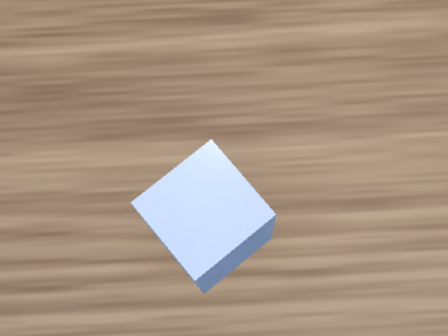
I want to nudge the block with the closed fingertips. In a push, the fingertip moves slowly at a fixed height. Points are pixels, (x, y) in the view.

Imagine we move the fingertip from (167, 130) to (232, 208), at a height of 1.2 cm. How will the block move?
It slides, and turns clockwise by about 35° (seen from above).
